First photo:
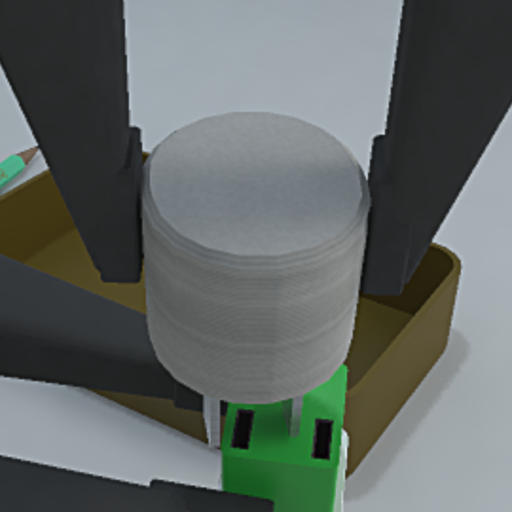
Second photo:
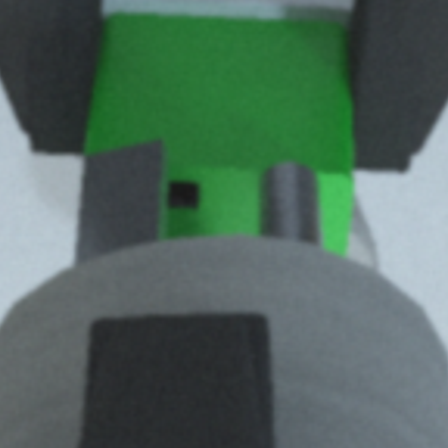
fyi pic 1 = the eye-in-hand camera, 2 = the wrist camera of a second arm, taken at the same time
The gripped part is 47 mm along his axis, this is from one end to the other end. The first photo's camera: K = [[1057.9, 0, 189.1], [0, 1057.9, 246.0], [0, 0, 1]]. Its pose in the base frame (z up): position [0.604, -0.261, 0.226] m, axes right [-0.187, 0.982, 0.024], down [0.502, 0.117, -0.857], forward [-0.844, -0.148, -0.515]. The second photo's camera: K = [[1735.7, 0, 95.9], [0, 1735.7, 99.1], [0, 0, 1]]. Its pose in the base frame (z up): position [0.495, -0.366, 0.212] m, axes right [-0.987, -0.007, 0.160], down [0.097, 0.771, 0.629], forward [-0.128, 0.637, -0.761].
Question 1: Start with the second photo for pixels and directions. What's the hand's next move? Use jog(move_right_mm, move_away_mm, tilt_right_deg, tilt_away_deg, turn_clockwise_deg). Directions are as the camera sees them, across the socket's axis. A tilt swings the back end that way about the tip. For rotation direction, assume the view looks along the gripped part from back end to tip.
jog(0.1, 6.7, -2, -1, 18)
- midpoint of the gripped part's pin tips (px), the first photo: (245, 402)
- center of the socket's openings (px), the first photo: (285, 407)
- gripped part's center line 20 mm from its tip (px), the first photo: (248, 318)
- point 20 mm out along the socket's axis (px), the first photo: (290, 327)
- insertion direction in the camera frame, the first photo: [0.03, 0.71, 0.70]
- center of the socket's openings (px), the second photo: (213, 255)
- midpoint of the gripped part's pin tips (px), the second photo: (214, 196)
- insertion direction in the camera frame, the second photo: [0.09, -0.63, 0.78]
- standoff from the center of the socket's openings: 0.4 mm
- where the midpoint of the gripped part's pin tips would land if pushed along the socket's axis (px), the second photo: (214, 193)
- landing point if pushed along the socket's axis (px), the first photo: (245, 403)
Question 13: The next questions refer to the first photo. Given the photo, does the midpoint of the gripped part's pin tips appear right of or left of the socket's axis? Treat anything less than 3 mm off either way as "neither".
left
